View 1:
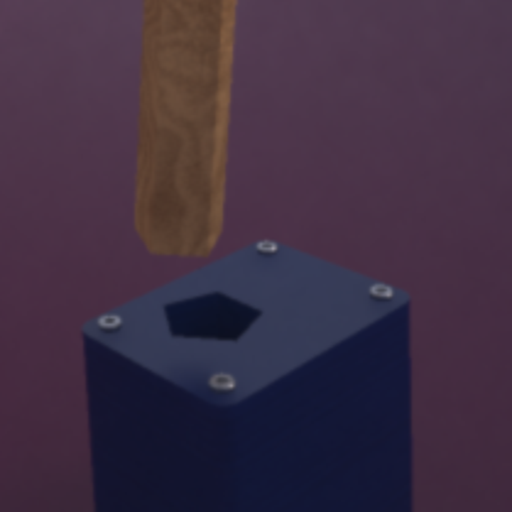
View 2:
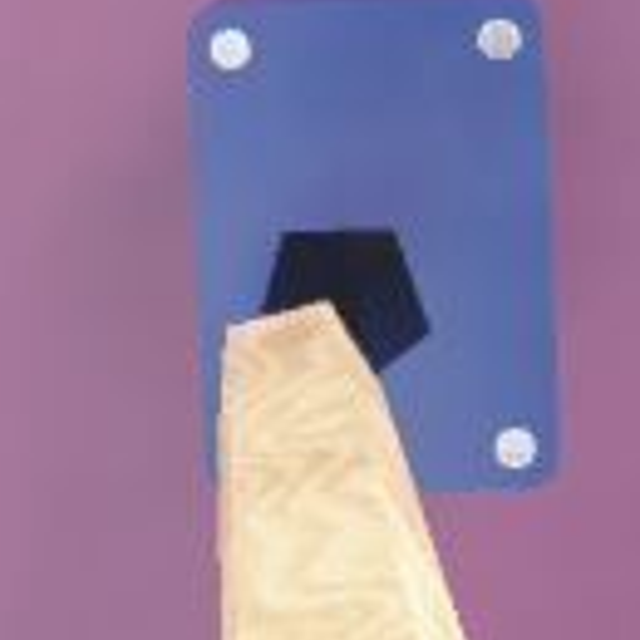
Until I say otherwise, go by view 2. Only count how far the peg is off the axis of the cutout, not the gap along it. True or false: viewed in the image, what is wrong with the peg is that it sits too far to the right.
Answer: False
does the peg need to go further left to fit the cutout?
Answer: no
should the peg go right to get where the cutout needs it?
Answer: yes
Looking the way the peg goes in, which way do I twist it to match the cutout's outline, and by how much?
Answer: Clockwise, 11°
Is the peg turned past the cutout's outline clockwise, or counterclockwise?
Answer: counterclockwise
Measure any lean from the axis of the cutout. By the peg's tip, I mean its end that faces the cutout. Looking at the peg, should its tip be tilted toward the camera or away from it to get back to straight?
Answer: toward
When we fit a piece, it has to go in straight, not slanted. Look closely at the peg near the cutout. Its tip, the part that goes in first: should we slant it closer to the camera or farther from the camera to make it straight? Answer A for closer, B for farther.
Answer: A
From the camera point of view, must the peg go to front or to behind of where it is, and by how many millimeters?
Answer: To front, 5 mm
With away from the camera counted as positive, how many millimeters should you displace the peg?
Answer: -5 mm
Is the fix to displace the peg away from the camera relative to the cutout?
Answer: No
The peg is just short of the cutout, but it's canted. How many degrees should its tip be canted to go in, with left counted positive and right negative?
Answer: -6°
